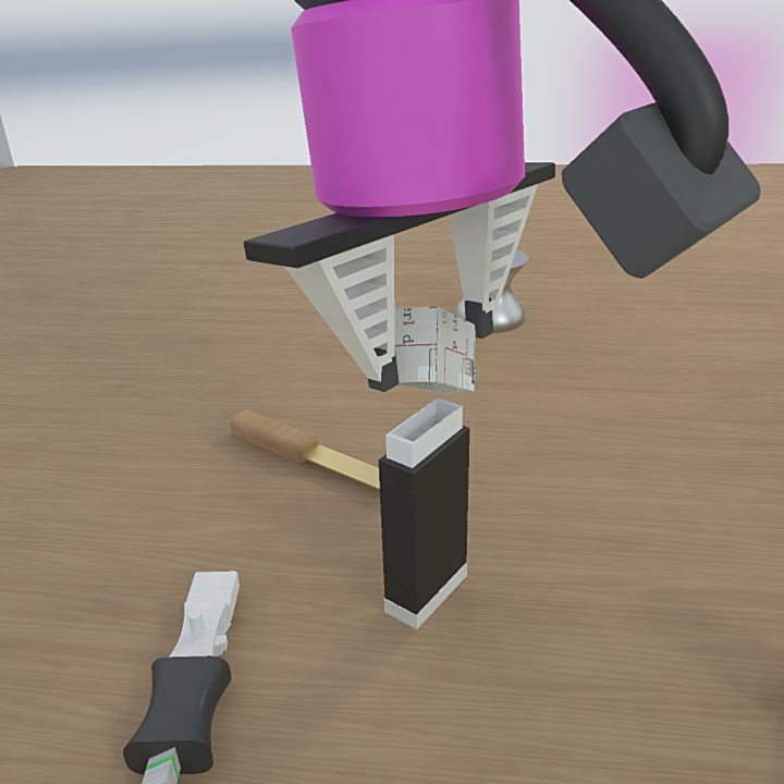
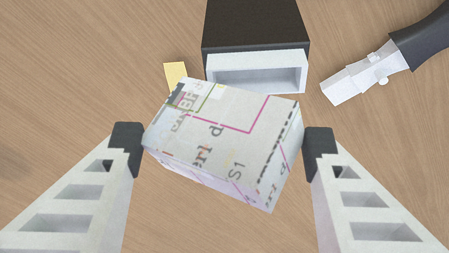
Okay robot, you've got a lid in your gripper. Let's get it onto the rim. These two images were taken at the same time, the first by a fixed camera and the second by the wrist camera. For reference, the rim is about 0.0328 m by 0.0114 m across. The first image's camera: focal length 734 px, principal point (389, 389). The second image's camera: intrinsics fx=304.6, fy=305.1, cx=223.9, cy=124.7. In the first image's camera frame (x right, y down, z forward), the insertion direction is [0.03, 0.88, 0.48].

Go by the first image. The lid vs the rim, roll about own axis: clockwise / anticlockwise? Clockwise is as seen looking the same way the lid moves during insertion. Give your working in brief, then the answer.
Across its leading end, its midline runs from (412, 387) to (455, 387)
Matched to the rim, that would run from (414, 387) to (453, 386)
So it's rolled about 11° anticlockwise
So: Anticlockwise

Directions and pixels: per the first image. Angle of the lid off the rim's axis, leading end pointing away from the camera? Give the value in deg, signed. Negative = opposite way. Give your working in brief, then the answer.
If it were straight, the lid would be seen about 61° from end-on
It's seen about 95° from end-on
Its rear end leans 95 - 61 = 34° further from the camera, so its leading end points nearer to the camera
So: -34

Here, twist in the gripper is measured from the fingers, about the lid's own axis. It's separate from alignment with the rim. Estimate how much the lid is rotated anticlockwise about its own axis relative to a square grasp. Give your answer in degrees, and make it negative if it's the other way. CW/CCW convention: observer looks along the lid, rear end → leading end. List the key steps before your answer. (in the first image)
Across its leading end, its midline runs from (412, 387) to (455, 387)
Square in the fingers, that would run from (417, 388) to (451, 386)
So it's rolled about 22° anticlockwise
So: +22

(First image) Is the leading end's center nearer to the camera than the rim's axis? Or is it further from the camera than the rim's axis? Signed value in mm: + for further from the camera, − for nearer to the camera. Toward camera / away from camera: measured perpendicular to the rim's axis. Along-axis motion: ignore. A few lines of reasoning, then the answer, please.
The first image: leading end at (433, 387), rim at (425, 420)
The second image: leading end at (242, 104), rim at (256, 81)
Let g be the gap along the axis, d the offset away from the first image's camera, and s the offset to the right in the first image
s ≈ 3.1 mm
In the first image it looks 11.9 mm out along the axis: 0.86 g + 0.52 d = 11.9
In the second image it looks -4.9 mm across the axis (right is positive): -0.86 d - 0.51 s = -4.9
Solving: g = 11.5 mm, d = 3.9 mm
So: +3.9

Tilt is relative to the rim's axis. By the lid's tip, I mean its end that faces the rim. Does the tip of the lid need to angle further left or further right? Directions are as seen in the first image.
Further right

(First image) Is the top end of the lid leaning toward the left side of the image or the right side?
Right side
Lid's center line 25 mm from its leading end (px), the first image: (435, 319)
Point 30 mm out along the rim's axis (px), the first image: (424, 345)
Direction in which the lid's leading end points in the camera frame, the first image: [-0.03, 1.00, -0.08]
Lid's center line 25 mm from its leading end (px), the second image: (202, 175)
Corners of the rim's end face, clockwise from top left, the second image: (205, 70), (308, 64), (304, 92), (209, 97)
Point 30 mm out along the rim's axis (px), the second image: (263, 150)
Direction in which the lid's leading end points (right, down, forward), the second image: [0.46, -0.81, 0.36]
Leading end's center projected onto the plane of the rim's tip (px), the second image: (241, 81)
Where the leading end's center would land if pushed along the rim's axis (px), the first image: (433, 414)

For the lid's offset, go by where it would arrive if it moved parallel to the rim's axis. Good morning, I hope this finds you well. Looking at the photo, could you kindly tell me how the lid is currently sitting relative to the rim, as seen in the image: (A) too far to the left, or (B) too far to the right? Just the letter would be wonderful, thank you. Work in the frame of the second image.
A
